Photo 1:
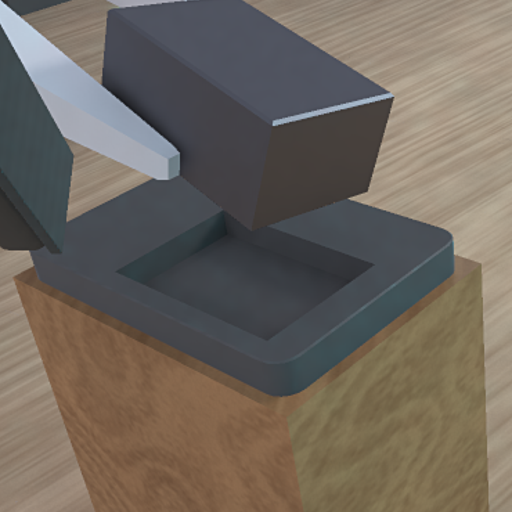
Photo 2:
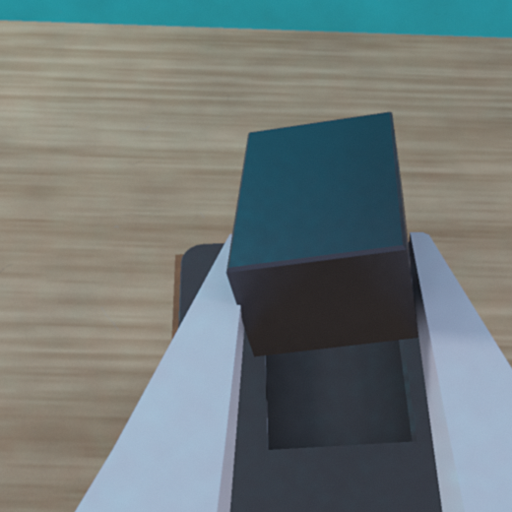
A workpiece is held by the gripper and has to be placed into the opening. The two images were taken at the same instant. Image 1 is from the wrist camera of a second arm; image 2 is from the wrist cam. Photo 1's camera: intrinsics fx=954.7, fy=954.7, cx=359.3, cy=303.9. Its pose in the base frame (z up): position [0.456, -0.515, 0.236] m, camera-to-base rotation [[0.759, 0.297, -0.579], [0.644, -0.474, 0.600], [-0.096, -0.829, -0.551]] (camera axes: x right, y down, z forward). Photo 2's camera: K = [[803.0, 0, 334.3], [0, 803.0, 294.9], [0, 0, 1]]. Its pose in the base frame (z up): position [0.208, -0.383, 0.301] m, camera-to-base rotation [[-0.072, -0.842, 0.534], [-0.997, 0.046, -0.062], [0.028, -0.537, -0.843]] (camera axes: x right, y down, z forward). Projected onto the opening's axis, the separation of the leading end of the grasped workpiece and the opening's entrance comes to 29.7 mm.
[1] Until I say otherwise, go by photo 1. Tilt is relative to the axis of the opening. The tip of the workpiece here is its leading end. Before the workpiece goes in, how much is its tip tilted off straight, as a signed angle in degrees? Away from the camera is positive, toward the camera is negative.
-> +7°
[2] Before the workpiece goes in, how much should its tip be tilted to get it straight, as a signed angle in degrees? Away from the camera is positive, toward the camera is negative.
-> -7°
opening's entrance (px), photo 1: (242, 268)
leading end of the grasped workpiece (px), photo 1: (233, 154)
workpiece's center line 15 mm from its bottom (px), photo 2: (324, 215)
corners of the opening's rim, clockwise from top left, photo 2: (262, 267), (392, 262), (417, 441), (267, 450)
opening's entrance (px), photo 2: (334, 349)
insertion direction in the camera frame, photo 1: [0.10, 0.83, 0.55]
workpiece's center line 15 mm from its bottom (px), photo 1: (244, 90)
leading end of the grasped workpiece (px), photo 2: (336, 270)
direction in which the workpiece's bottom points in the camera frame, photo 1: [-0.23, 0.78, 0.58]
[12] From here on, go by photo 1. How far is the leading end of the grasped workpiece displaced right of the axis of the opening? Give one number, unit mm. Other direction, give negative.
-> +2.6
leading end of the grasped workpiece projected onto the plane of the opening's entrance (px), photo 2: (332, 336)
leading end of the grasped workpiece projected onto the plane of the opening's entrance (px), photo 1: (254, 272)
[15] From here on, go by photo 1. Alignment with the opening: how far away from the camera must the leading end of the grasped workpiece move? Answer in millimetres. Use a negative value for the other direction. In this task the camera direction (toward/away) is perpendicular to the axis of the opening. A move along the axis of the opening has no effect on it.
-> +2.8
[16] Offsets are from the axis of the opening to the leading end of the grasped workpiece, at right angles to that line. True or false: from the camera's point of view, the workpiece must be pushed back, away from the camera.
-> True
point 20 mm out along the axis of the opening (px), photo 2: (337, 307)
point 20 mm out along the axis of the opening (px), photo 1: (227, 191)
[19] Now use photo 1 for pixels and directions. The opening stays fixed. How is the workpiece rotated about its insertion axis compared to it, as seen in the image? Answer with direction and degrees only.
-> clockwise 3 degrees
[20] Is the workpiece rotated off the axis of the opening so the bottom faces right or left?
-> left
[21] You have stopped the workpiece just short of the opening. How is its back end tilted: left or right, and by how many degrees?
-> Right, 18°
